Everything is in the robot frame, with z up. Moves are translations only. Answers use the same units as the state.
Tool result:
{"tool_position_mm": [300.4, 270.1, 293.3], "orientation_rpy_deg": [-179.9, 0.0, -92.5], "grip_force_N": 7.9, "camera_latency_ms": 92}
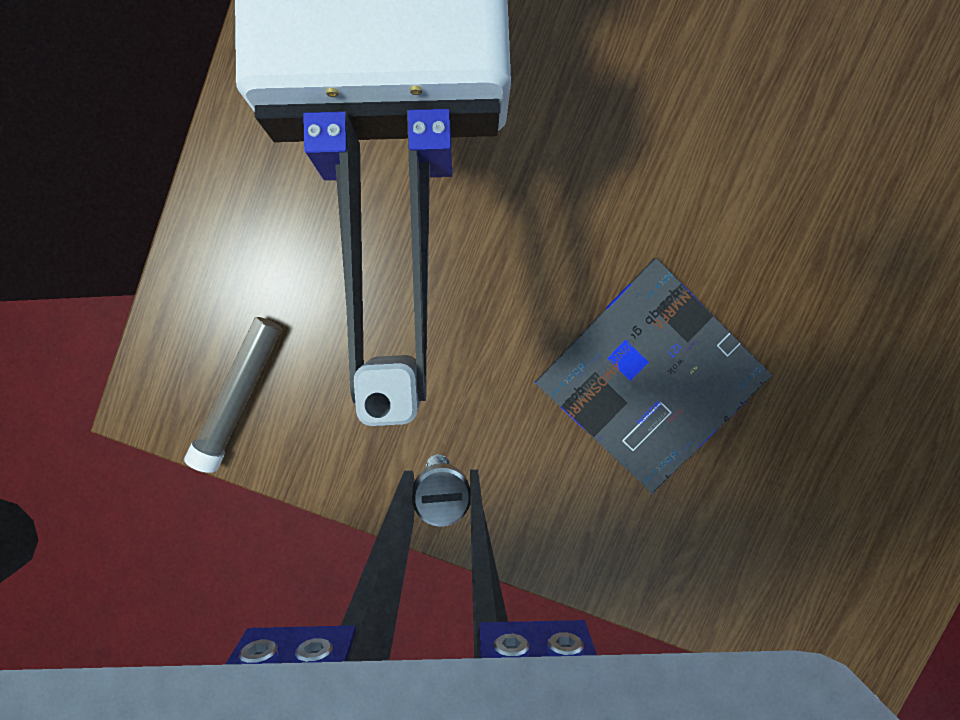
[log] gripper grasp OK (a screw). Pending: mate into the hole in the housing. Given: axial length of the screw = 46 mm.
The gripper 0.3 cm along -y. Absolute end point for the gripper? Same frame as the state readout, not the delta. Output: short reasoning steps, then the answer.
Now at [300.4, 270.1, 293.3]
Move by [0.0, -3.0, 0.0]
x: 300.4 + 0.0 = 300.4
y: 270.1 - 3.0 = 267.1
z: 293.3 + 0.0 = 293.3
So: [300.4, 267.1, 293.3]
